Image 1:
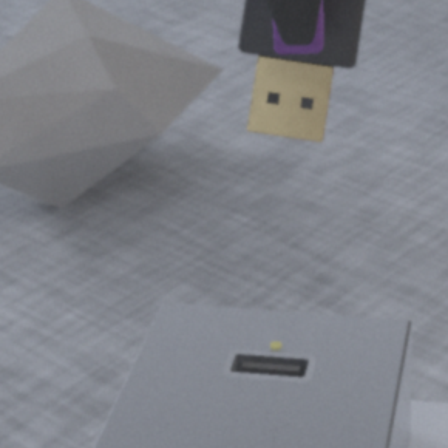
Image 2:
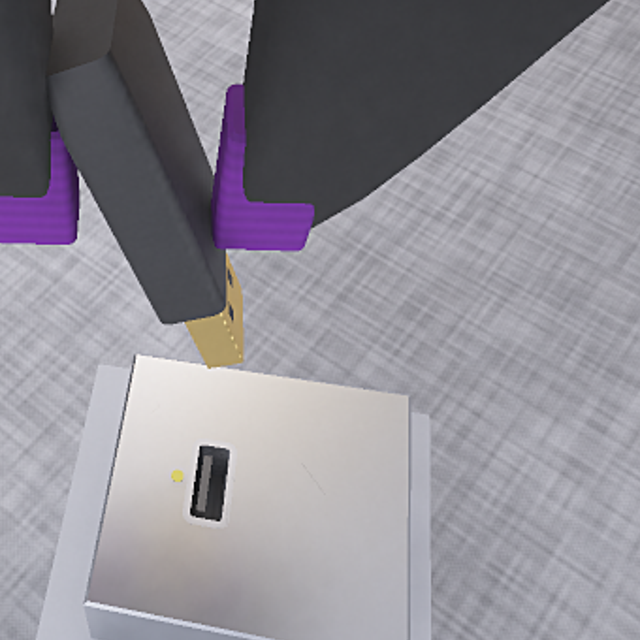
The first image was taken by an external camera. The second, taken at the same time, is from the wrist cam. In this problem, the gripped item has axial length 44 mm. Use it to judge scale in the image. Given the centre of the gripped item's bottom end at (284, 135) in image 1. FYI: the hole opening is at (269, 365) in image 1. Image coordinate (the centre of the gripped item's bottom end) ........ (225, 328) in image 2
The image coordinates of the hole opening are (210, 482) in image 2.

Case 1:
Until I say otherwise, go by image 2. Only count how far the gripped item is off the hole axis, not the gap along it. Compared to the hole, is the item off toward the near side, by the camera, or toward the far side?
Toward the far side, 3.2 mm.
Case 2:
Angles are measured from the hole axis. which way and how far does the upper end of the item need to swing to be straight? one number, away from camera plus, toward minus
-6°
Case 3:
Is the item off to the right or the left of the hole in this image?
The left
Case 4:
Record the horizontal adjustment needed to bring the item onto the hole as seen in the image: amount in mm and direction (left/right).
1.5 mm right
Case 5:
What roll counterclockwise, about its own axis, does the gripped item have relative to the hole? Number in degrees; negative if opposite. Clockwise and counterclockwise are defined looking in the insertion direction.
8
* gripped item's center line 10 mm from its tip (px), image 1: (294, 72)
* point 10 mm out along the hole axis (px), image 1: (268, 313)
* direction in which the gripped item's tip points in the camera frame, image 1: [-0.15, 0.99, -0.04]
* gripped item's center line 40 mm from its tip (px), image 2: (99, 54)
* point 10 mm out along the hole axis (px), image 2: (214, 457)
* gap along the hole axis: 41.8 mm
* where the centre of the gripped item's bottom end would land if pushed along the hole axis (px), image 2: (204, 462)
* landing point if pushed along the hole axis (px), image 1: (290, 362)
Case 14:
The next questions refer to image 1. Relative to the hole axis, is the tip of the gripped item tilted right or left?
left
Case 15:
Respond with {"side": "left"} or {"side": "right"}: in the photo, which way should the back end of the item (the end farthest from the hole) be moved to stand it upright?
{"side": "left"}
